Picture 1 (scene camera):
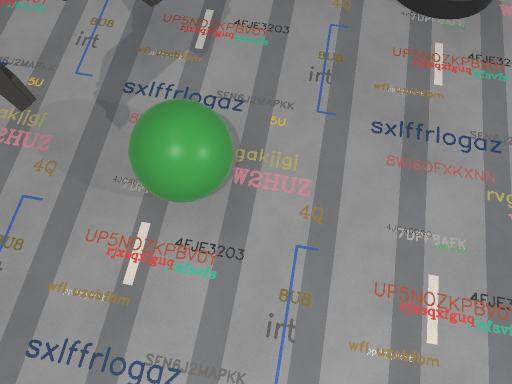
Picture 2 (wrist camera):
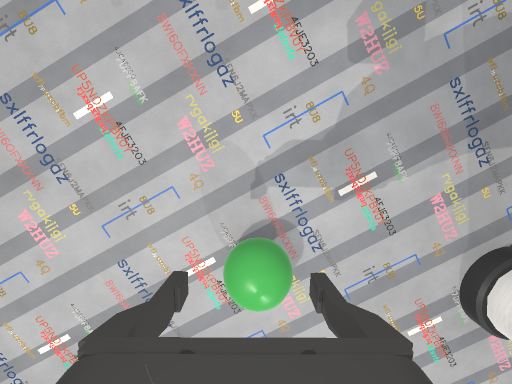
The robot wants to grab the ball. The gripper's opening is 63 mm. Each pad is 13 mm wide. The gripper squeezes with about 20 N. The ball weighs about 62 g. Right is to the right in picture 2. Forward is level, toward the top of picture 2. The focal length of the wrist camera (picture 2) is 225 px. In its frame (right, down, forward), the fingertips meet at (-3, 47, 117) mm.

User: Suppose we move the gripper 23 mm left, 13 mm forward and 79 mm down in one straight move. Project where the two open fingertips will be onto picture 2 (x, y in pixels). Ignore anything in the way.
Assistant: (186, 215) and (260, 216)

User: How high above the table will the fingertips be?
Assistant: 18 mm

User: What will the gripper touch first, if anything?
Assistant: Nothing

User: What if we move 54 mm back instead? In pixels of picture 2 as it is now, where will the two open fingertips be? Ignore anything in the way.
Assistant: (193, 370) and (305, 370)

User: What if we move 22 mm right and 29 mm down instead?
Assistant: (234, 256) and (331, 257)

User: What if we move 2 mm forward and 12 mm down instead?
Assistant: (194, 267) and (304, 268)
